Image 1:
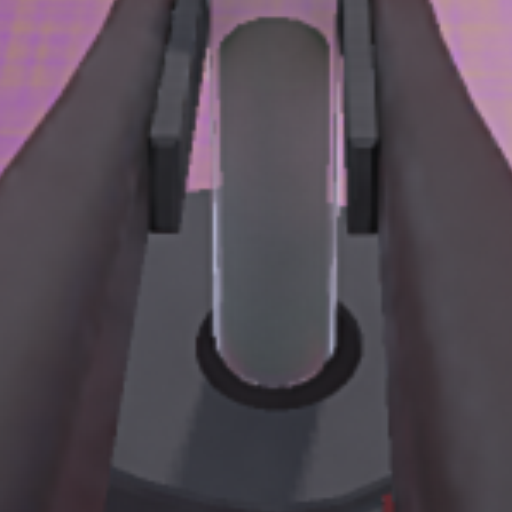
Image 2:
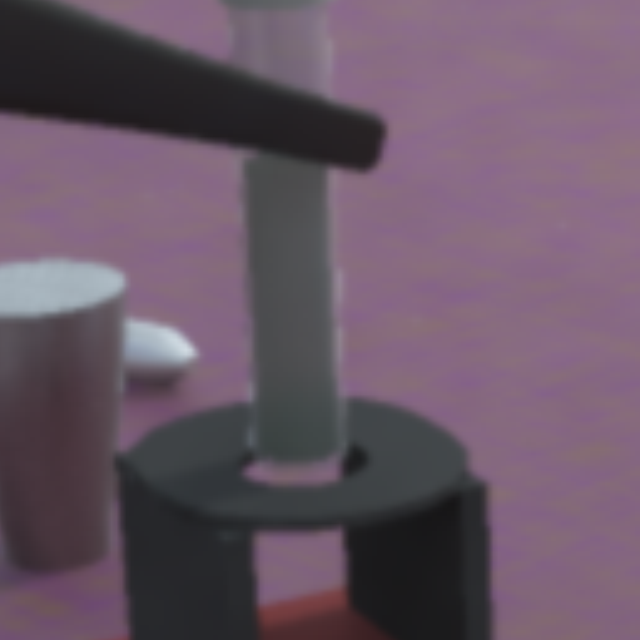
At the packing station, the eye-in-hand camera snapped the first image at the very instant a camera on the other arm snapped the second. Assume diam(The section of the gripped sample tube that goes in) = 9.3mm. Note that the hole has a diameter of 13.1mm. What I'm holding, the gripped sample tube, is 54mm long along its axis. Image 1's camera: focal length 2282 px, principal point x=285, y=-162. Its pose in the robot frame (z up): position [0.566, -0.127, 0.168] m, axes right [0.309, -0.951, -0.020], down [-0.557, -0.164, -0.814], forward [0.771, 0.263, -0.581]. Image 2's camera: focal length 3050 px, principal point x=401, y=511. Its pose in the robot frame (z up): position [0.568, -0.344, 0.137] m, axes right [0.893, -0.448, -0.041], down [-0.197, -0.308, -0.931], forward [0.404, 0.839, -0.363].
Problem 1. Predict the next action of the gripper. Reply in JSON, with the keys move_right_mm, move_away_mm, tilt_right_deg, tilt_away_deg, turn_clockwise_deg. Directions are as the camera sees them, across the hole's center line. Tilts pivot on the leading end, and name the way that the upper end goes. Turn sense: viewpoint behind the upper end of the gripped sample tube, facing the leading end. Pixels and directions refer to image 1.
{"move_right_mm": 0.3, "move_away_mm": 0.3, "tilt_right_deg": -1, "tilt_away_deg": 1, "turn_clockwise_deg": 0}

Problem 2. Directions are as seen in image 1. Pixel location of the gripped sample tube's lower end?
x=275, y=345

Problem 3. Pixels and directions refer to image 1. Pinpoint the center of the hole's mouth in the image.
x=279, y=344

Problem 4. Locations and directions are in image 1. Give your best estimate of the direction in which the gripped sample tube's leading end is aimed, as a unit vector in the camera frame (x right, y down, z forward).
[0.00, 0.81, 0.59]

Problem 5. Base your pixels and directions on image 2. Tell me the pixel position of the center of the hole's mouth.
x=304, y=461

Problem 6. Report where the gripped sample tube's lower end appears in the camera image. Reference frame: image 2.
x=299, y=459

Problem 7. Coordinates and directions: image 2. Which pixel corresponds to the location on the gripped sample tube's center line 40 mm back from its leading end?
x=279, y=60

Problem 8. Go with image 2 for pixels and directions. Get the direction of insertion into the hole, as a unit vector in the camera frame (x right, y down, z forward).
[0.04, 0.93, 0.36]

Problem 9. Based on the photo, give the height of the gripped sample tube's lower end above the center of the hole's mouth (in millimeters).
0 mm

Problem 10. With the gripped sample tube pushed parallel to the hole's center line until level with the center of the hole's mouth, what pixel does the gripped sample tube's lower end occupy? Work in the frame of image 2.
x=299, y=461

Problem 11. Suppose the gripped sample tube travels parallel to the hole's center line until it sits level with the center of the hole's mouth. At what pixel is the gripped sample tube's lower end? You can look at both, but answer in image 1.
x=275, y=347
